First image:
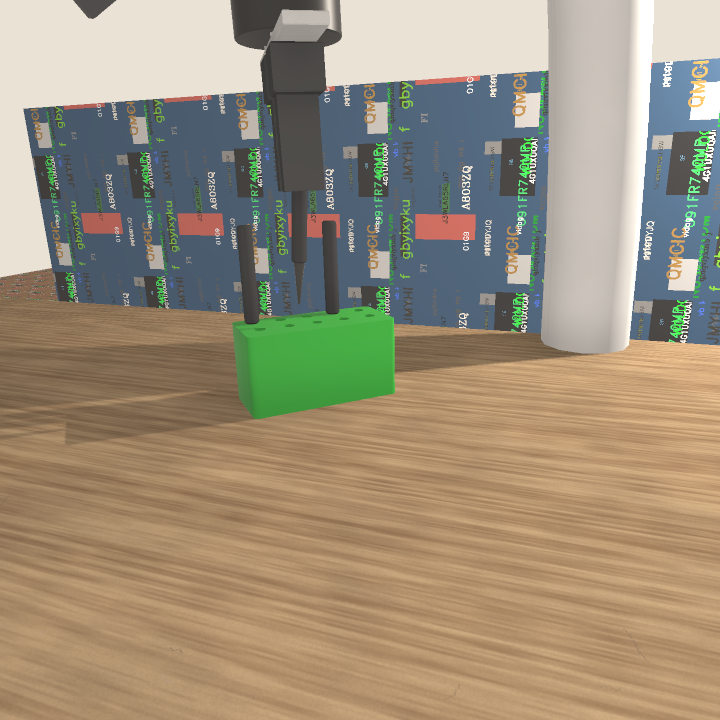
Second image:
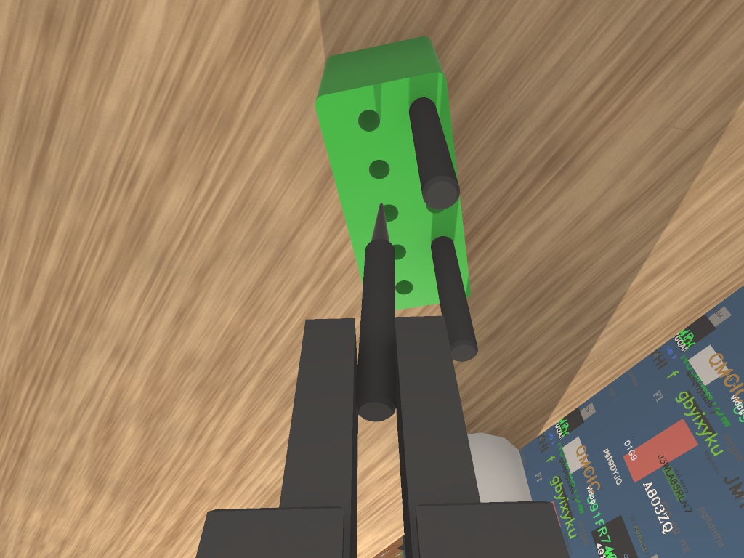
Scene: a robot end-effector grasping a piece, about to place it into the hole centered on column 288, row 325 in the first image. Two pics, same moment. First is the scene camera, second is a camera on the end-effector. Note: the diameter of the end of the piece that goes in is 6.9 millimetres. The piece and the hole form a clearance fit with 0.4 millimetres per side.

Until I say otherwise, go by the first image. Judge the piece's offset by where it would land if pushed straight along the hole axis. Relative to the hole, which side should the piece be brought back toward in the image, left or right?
Left
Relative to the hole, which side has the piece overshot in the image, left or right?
Right
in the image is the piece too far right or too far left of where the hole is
too far right
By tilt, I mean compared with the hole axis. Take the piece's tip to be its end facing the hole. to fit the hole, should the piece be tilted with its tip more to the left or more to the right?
right
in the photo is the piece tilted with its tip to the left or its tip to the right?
left
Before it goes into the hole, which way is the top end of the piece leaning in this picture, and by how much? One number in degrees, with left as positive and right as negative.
-3°
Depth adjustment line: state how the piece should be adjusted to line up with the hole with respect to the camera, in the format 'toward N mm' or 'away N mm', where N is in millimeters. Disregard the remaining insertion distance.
toward 1.4 mm
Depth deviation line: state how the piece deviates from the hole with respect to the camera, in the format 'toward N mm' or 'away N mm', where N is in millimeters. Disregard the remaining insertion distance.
away 1.4 mm
